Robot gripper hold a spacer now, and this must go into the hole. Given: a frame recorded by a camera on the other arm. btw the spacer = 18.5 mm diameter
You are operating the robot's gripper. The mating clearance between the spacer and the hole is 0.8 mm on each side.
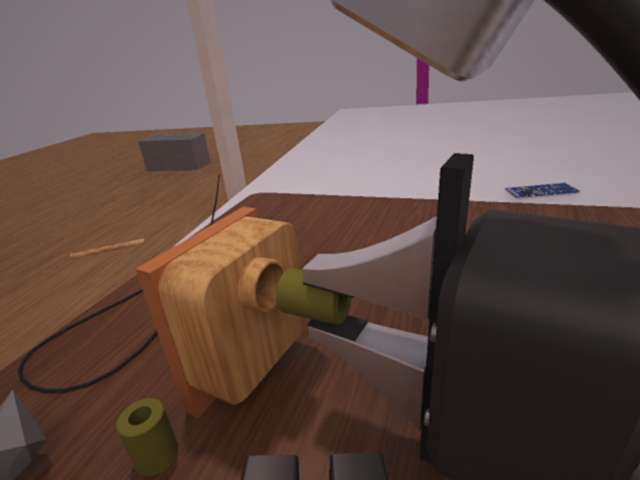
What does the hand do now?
It's lined up and straight, so slide it straight in.
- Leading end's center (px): (288, 290)
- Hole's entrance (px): (270, 286)
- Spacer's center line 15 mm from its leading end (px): (320, 296)
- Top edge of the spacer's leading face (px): (293, 268)
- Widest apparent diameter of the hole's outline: 48 px
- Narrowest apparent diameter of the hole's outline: 26 px
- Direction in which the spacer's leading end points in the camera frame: [-0.88, -0.11, 0.47]
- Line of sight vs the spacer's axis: 58.8 deg
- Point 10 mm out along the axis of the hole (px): (290, 291)
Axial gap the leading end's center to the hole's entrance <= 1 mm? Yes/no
No
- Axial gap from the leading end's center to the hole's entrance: 9.1 mm
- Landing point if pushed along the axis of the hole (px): (270, 286)
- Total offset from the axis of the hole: 0.2 mm
